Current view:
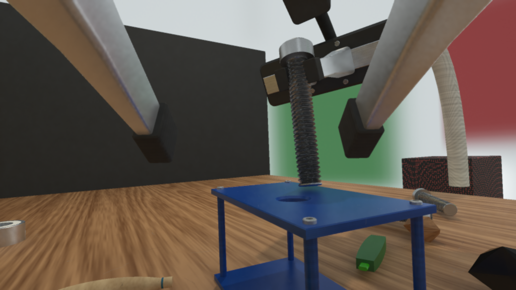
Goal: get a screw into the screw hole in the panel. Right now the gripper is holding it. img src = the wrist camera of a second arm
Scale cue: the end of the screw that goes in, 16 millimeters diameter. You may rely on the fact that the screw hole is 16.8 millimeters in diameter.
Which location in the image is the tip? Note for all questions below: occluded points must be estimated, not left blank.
(310, 185)
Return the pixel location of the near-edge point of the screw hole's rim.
(292, 201)
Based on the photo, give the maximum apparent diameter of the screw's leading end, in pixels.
22 px
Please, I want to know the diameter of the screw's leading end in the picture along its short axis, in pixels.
1 px
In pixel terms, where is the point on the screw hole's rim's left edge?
(277, 198)
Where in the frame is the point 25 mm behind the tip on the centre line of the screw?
(306, 148)
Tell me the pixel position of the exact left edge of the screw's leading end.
(299, 186)
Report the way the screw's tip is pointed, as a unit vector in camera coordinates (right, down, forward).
[0.07, 0.98, -0.21]
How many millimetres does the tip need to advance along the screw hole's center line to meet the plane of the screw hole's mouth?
3 mm
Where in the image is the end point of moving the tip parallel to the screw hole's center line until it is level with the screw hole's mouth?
(310, 189)
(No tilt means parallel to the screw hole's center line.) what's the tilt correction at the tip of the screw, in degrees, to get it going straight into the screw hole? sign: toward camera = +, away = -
-11°
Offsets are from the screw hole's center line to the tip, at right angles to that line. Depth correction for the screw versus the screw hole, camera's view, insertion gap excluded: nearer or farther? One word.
nearer
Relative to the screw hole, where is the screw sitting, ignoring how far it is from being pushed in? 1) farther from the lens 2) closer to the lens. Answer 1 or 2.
1
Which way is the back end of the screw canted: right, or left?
It's canted left.
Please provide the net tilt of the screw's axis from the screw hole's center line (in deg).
11 deg
